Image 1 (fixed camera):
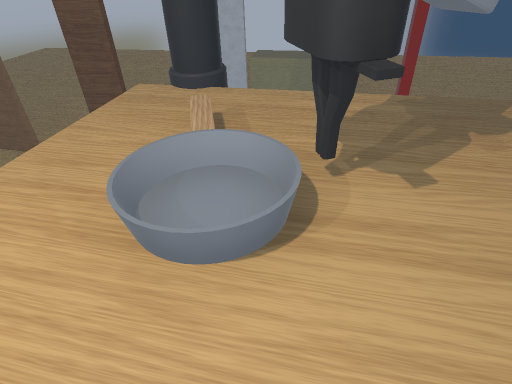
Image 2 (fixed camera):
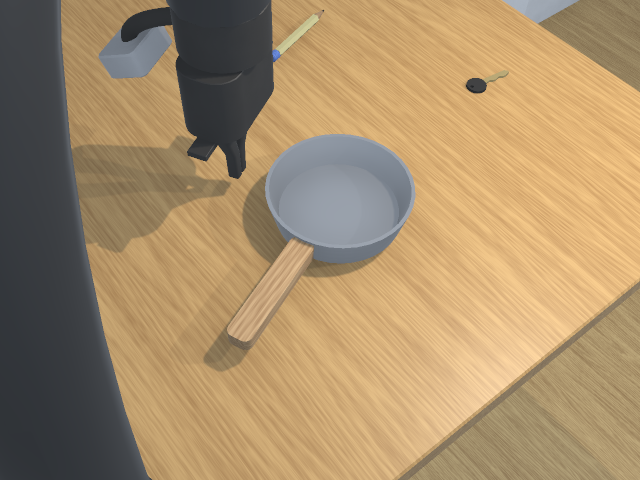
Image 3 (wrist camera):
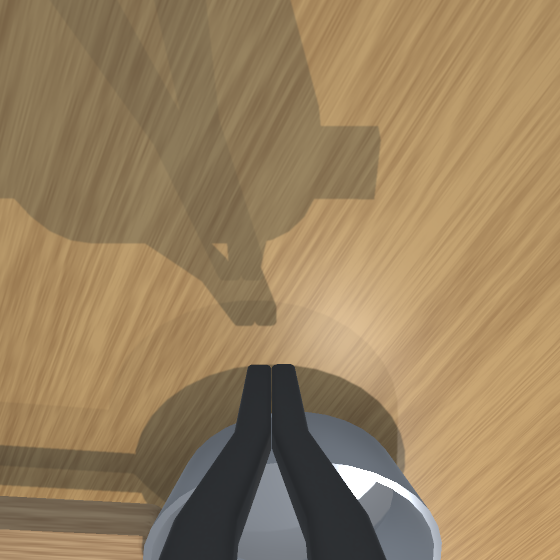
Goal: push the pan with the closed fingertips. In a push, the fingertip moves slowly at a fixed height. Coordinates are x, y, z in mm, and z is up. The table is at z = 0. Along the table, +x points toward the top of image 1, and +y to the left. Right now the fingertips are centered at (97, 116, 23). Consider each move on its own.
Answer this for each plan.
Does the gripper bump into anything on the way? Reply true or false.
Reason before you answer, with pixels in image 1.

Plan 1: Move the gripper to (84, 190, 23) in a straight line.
Path of the gripper's tip: (325, 153) to (233, 164)
Height above the table: 23 mm to 23 mm
After 27 mm, a finger hits the pan at (291, 150).
Answer: true

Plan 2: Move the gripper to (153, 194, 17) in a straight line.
Path of the gripper's tip: (325, 153) to (233, 133)
Height above the table: 23 mm to 17 mm
Nothing is in the way.
Answer: false
